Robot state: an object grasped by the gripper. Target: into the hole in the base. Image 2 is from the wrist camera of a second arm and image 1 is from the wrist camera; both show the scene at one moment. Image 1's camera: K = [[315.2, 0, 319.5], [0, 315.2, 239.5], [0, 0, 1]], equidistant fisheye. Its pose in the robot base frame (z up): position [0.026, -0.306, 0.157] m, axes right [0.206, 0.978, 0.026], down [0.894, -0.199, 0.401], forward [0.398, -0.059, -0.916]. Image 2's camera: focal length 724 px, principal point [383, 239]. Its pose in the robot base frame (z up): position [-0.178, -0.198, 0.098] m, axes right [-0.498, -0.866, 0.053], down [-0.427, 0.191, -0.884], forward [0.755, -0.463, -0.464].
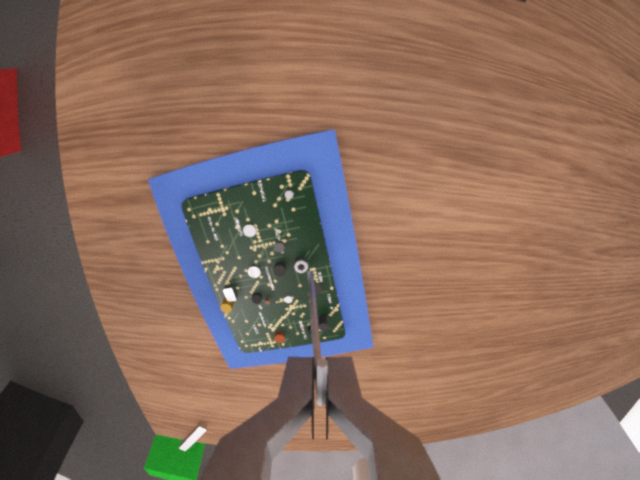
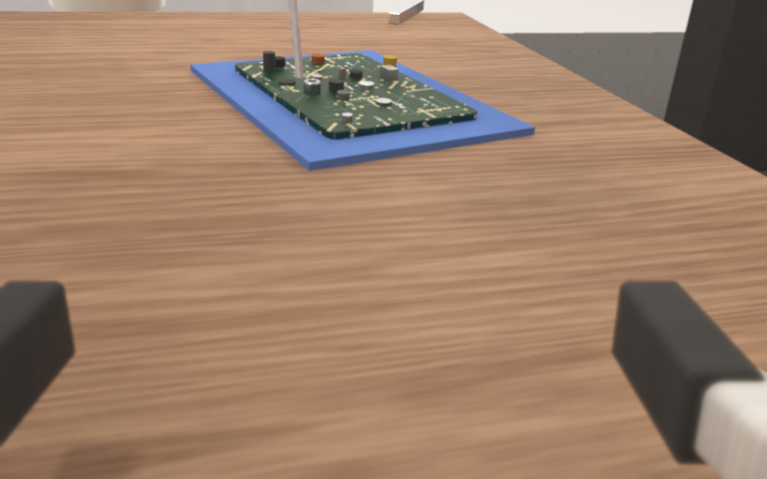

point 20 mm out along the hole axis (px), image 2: [312, 33]
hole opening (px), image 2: [312, 81]
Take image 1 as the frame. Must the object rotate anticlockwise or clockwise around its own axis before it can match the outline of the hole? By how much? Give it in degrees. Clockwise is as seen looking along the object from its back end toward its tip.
Unclear from this view: probably between 7.0° anticlockwise and 45.0° anticlockwise. I'd look again from closer, or from another side.
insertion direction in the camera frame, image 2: [-0.05, 0.88, 0.46]
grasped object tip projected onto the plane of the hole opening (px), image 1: [310, 272]
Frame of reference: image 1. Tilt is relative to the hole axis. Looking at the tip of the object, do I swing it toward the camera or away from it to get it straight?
Away
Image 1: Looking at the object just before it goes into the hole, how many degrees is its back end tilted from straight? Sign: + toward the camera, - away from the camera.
-10.5°
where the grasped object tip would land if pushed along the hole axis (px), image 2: [299, 79]
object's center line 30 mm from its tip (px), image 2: [293, 5]
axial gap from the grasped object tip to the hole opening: 0 mm
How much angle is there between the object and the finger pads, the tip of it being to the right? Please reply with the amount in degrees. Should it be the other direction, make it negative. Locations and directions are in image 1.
-4.4
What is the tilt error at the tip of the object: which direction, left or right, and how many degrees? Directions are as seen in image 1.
Left, 3.4°
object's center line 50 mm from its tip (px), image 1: [316, 350]
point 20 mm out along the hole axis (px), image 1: [299, 287]
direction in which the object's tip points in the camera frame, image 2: [0.05, 0.95, 0.32]
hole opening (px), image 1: [301, 267]
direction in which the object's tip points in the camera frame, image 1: [-0.08, -0.56, 0.82]
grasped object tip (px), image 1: [310, 272]
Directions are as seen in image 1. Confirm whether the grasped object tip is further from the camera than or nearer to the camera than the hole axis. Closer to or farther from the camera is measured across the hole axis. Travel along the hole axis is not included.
further
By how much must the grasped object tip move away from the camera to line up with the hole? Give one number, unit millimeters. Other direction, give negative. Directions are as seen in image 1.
-3
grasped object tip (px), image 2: [299, 78]
